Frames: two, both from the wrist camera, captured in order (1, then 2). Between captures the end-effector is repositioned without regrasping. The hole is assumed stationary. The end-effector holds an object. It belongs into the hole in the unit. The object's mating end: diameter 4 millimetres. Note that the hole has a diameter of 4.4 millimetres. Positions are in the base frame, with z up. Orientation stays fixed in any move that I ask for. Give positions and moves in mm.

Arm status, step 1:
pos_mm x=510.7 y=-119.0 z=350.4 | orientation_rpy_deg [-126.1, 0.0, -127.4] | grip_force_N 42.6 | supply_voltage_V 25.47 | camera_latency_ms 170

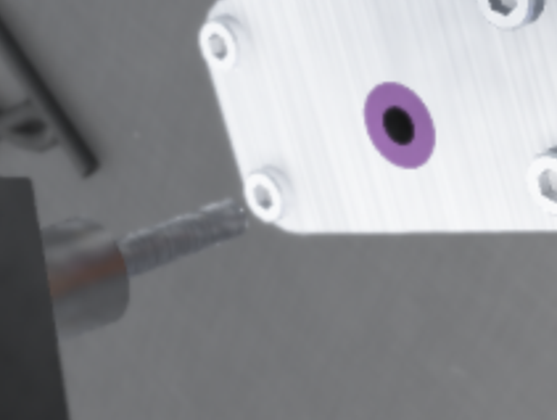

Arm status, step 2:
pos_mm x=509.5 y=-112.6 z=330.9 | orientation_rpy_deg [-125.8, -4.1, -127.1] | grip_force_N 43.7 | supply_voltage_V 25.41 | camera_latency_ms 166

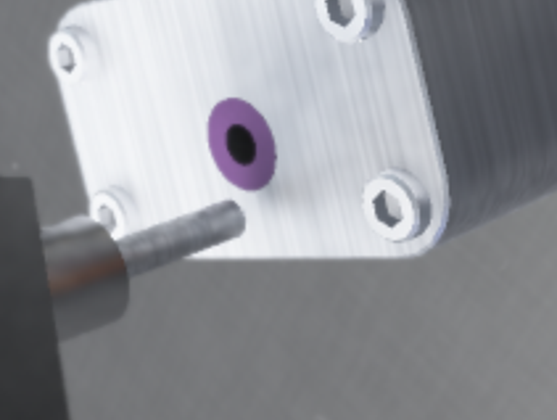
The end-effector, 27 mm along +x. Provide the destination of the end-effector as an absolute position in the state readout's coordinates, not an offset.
x=536.5 y=-112.6 z=330.9
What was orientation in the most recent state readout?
[-125.8, -4.1, -127.1]
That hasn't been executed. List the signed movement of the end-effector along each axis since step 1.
x=-1.2 y=6.4 z=-19.5
